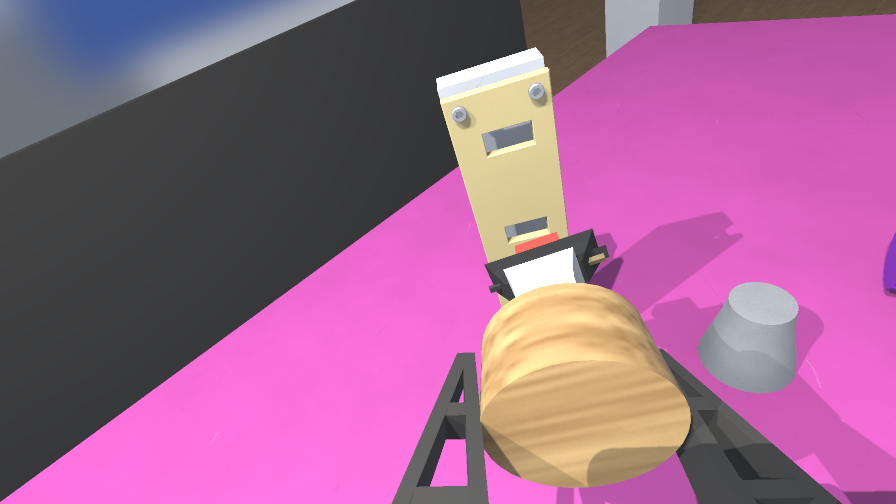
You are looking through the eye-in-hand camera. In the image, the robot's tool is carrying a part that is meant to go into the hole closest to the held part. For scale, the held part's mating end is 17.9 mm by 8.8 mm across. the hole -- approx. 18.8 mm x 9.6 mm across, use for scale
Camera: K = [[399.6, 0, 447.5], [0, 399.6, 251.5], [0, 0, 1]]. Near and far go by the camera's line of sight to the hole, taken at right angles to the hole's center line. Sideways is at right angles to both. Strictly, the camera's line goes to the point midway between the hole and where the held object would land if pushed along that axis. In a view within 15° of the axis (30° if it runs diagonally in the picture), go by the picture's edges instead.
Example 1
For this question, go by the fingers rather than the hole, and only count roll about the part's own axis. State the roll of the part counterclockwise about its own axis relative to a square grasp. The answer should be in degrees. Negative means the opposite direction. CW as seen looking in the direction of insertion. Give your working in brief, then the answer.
Across its tip, its midline runs from (519, 253) to (558, 240)
Square in the fingers, that would run from (518, 246) to (559, 247)
So it's rolled about 23° counterclockwise
Answer: 23
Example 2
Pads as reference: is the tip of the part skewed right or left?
right
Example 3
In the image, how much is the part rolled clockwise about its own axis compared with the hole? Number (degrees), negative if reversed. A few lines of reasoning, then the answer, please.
Across its tip, its midline runs from (519, 253) to (558, 240)
Matched to the hole, that would run from (518, 251) to (559, 243)
So it's rolled about 8° counterclockwise
Answer: -8
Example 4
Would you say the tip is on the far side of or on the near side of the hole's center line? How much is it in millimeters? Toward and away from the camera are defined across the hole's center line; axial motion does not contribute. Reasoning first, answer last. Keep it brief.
Tip at (538, 247), hole at (527, 230)
Gap along the axis ≈ 14.9 mm
Pushed straight in, it lands at (531, 226)
Its miss has a component of 2.5 px to the near side
Scale that way ≈ 1.73 px/mm
Offset = 2.5 / 1.73 = 1.4 mm
Answer: near side, 1.4 mm
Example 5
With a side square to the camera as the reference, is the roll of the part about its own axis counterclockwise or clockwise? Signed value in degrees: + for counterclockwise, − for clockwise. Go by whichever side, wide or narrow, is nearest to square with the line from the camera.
7
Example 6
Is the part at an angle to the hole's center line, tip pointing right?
yes
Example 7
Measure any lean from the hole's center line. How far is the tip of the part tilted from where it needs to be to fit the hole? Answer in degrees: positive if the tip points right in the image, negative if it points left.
+3°
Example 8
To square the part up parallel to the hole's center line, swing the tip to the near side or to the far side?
near side
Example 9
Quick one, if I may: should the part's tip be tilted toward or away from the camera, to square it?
Toward
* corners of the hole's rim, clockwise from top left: (504, 227), (546, 216), (549, 233), (508, 243)
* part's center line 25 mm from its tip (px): (545, 278)
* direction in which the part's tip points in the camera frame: [0.10, -0.46, 0.88]
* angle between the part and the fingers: 9°
